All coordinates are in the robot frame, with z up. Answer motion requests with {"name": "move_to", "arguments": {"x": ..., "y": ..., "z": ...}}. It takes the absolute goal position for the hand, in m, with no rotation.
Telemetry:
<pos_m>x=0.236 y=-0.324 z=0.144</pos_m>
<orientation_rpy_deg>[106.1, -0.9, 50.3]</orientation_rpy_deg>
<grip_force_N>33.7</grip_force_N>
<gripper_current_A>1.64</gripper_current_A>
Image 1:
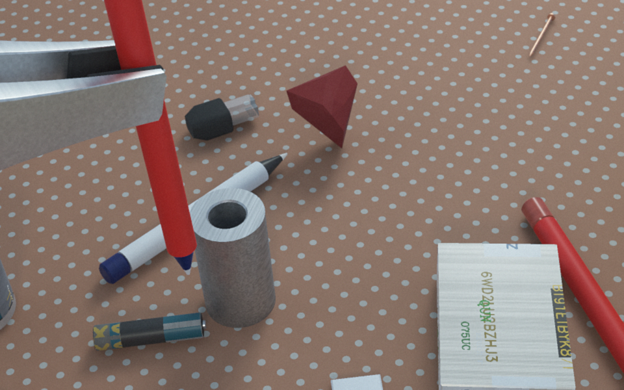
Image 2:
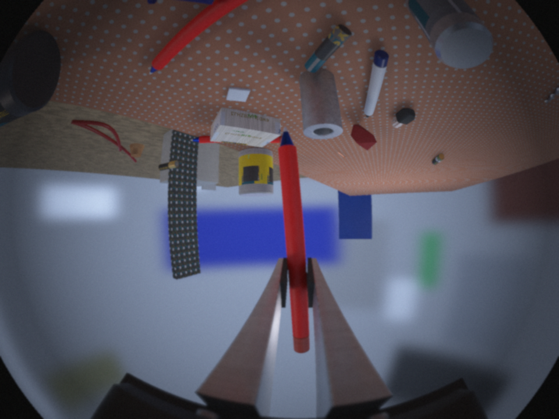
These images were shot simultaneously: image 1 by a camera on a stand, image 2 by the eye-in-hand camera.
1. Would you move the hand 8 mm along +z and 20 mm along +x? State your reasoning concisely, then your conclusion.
Now at x=0.236 y=-0.324 z=0.144
Move by x=0.020 y=0.000 z=0.008
x: 0.236 + 0.020 = 0.256
y: -0.324 + 0.000 = -0.324
z: 0.144 + 0.008 = 0.152
Answer: {"name": "move_to", "arguments": {"x": 0.256, "y": -0.324, "z": 0.152}}

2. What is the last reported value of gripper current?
1.64 A
